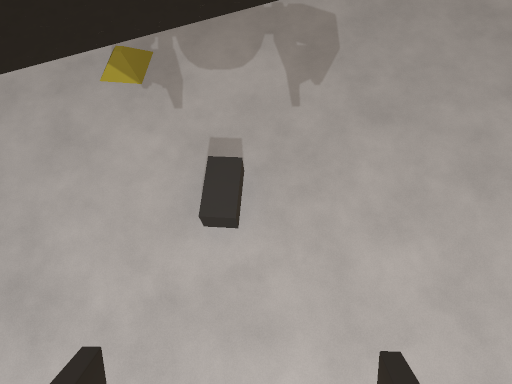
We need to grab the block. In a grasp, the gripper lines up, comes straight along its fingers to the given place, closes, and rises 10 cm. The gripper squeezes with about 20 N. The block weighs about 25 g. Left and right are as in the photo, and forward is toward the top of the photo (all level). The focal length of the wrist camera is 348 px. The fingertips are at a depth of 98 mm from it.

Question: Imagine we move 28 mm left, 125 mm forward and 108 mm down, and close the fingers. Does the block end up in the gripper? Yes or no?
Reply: No
